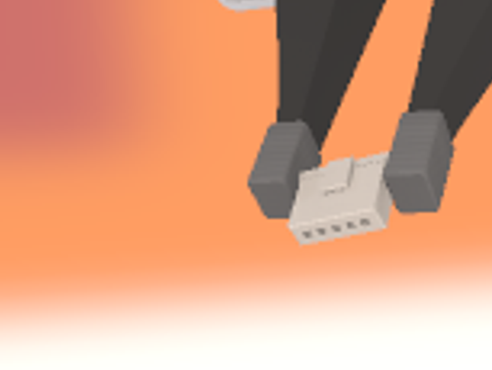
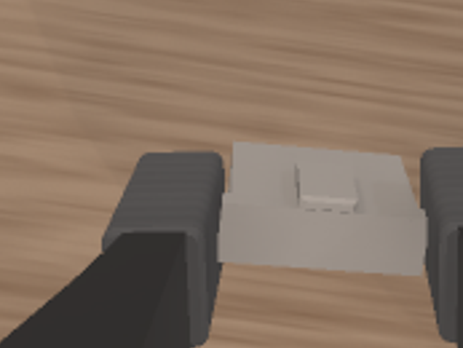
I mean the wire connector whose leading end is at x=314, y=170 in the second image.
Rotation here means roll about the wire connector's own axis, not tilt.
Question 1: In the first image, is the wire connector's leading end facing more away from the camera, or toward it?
Toward
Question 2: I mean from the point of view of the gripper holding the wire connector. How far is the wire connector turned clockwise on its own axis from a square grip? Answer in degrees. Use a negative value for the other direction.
8
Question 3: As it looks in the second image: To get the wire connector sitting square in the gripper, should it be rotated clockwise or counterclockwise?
Counterclockwise
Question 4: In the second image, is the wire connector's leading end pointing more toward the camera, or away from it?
Away
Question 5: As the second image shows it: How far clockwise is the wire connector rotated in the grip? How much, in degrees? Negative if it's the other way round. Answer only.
8
